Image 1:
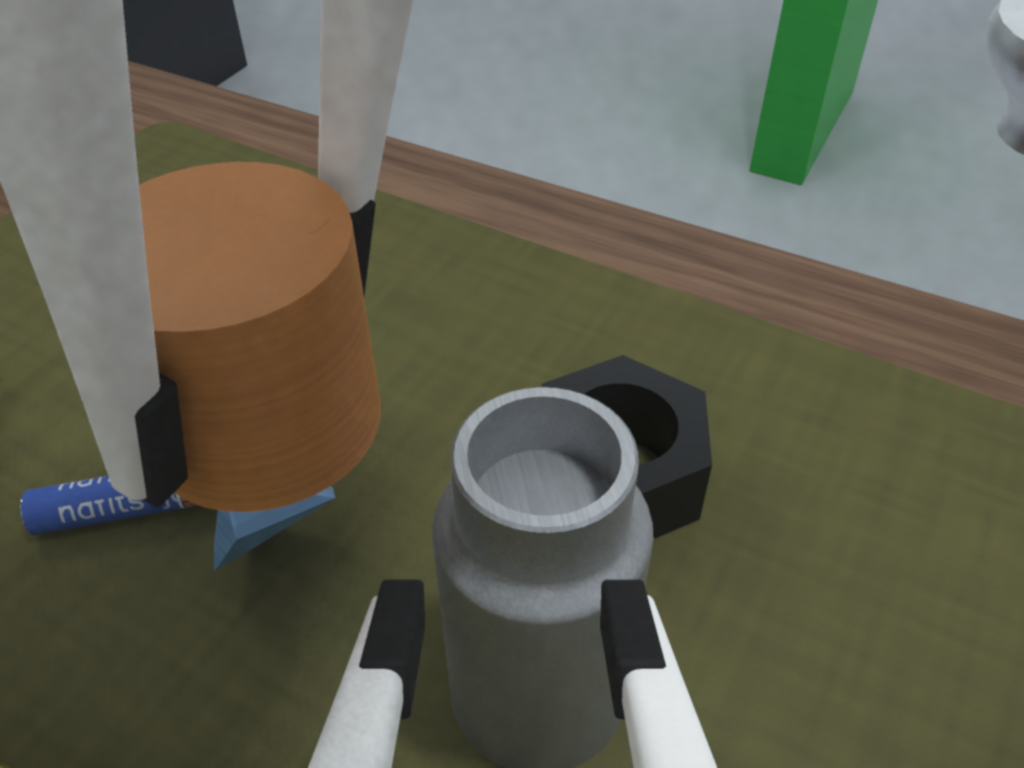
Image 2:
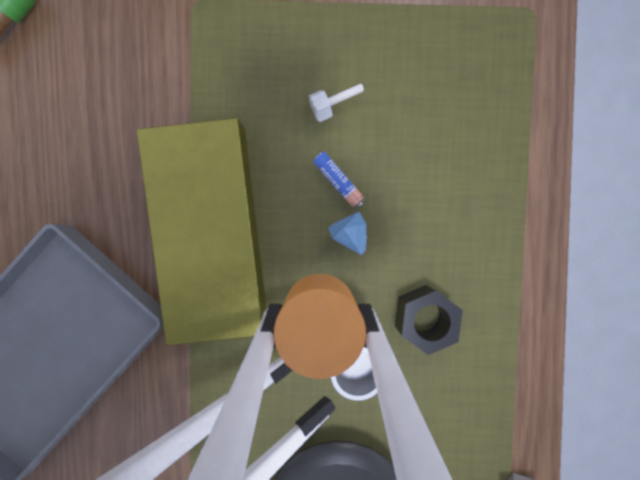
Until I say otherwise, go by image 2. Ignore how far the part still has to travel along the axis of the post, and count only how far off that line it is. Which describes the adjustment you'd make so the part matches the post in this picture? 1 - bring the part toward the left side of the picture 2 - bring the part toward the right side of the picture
2
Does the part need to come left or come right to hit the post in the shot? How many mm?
Right, 12.8 mm
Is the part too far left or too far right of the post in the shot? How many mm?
Left, 12.8 mm
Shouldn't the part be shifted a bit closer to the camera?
No
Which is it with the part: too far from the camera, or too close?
Too close to the camera, 37.4 mm.
